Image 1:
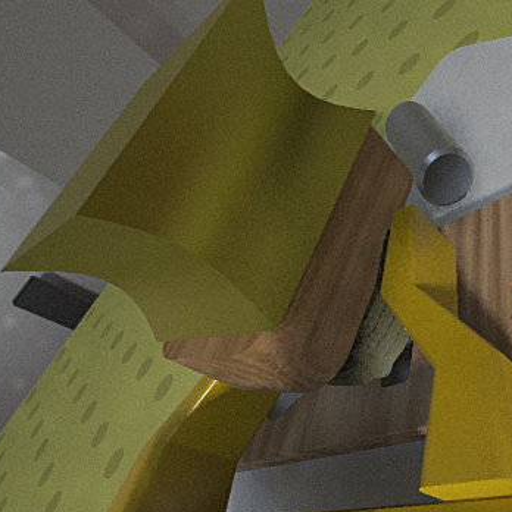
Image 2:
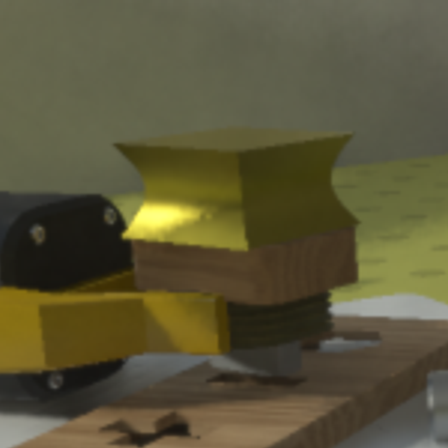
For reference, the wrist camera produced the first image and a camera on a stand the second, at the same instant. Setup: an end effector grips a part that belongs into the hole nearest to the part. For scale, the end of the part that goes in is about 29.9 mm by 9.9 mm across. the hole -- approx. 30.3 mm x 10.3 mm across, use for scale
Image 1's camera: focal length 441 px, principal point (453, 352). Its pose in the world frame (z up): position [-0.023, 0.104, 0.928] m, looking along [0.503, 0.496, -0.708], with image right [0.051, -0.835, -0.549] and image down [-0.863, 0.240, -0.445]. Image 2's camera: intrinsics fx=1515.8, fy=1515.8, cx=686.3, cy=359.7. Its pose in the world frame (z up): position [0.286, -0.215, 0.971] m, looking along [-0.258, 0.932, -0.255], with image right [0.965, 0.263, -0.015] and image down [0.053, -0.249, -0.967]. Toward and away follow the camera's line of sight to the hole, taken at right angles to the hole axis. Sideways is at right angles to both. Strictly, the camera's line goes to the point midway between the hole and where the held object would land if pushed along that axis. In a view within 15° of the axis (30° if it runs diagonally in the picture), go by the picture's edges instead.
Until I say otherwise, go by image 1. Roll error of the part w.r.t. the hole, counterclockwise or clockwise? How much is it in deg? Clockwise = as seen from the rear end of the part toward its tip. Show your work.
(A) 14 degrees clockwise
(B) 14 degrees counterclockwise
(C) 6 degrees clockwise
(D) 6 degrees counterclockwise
Across its tip, its midline runs from (375, 377) to (406, 286)
Matched to the hole, that would run from (385, 375) to (397, 289)
So it's rolled about 14° clockwise
Answer: A

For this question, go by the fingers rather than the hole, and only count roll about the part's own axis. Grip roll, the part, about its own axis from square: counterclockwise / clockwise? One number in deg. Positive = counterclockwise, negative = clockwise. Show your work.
Across its tip, its midline runs from (375, 377) to (406, 286)
Square in the fingers, that would run from (385, 375) to (397, 289)
So it's rolled about 14° clockwise
Answer: -14

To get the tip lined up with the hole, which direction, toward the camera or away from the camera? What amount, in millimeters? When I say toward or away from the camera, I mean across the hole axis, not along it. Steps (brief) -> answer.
Image 1: tip at (391, 330), hole at (400, 336)
Image 2: tip at (256, 368), hole at (257, 380)
Let g be the gap along the axis, d the offset away from image 1's camera, and s the offset downward in image 1
s ≈ -0.1 mm
In image 1 it looks 2.9 mm out along the axis: 0.78 g + 0.62 d = 2.9
In image 2 it looks 0.1 mm across the axis (right is positive): 0.96 d - 0.28 s = 0.1
Solving: g = 3.7 mm, d = 0.1 mm
Answer: 0.1 mm toward
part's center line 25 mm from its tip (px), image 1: (323, 279)
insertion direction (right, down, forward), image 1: [0.55, 0.44, 0.71]
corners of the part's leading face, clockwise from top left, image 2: (210, 366), (233, 359), (302, 370), (280, 377)
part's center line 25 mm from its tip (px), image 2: (248, 287)
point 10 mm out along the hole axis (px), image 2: (254, 348)
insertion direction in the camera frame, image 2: [0.01, 0.97, 0.25]
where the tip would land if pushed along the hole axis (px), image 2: (257, 380)
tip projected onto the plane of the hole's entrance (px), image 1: (400, 336)
